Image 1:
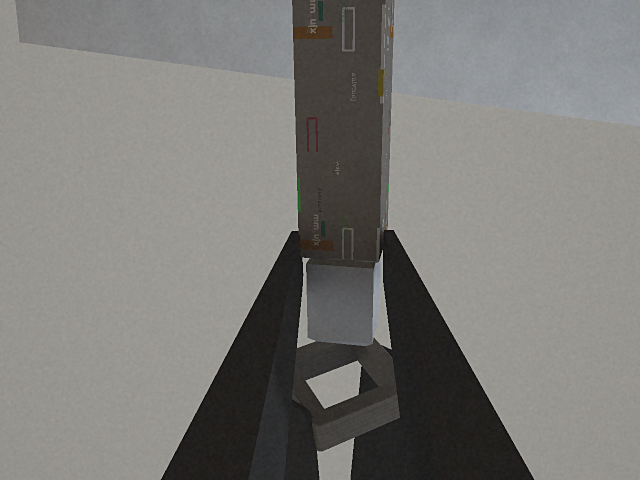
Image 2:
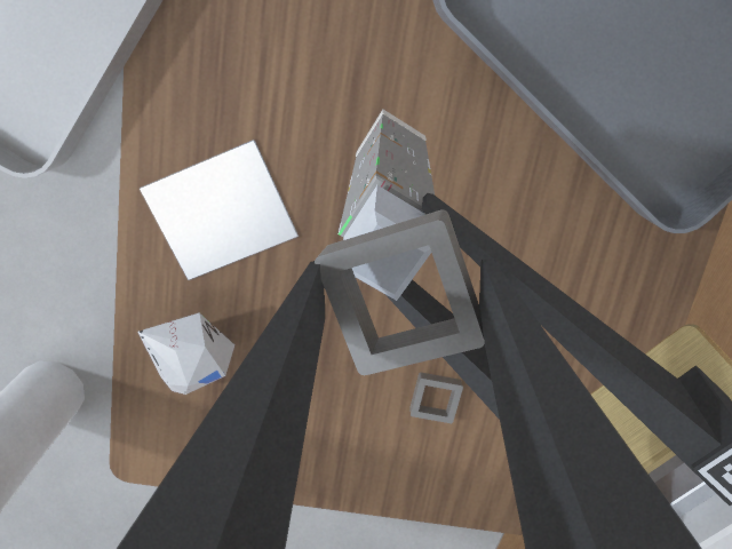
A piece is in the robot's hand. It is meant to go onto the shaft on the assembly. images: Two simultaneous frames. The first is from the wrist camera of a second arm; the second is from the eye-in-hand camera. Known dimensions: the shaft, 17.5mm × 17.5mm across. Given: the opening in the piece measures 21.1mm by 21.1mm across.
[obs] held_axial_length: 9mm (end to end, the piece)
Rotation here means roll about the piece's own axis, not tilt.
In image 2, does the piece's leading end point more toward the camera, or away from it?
Away

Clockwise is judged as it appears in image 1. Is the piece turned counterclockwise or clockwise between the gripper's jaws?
Clockwise

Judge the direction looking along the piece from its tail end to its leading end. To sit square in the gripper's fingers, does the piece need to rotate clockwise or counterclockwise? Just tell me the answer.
Clockwise
